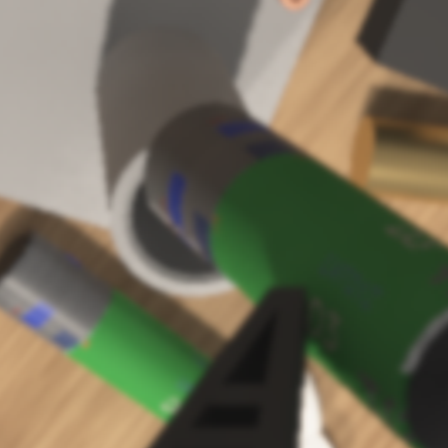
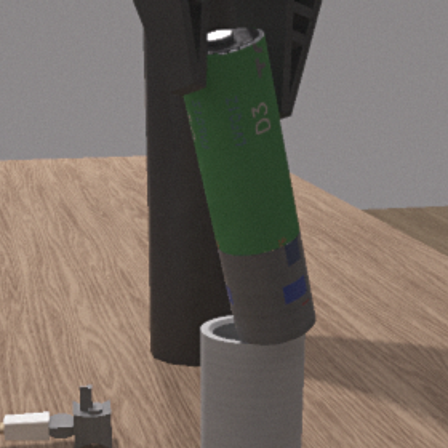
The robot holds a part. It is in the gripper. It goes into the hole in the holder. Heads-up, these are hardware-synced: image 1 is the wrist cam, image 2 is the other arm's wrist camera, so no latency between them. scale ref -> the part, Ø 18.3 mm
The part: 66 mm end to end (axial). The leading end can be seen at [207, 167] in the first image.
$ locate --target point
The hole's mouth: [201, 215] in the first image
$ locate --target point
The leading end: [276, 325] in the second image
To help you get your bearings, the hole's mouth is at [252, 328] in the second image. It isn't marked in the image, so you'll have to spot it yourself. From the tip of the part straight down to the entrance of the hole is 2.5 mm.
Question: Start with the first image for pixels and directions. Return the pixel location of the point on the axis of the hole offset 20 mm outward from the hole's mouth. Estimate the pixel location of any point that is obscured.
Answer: [218, 274]

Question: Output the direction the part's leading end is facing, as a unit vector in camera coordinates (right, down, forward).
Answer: [-0.53, -0.34, 0.78]

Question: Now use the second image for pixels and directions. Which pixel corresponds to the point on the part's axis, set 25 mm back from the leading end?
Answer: [256, 225]

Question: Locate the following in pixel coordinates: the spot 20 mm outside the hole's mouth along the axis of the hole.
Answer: [254, 244]

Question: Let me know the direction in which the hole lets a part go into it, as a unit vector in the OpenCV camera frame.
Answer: [0.01, 0.94, 0.34]

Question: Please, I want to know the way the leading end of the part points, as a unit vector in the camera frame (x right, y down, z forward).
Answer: [0.22, 0.84, 0.50]

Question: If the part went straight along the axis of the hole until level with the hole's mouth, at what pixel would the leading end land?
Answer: [276, 336]

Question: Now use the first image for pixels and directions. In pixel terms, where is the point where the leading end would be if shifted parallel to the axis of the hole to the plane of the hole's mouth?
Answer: [205, 161]

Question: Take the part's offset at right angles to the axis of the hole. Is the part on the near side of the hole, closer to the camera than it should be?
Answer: Yes

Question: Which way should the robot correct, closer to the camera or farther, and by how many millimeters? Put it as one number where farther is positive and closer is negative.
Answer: +7 mm

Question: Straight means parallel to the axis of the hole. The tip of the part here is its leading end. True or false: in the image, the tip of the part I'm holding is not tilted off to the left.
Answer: False

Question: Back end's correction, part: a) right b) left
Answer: b

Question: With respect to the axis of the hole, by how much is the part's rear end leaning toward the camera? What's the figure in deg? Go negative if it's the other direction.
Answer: -5.1

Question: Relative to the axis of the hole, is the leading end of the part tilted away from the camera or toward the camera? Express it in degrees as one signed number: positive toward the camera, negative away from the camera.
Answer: 5.1
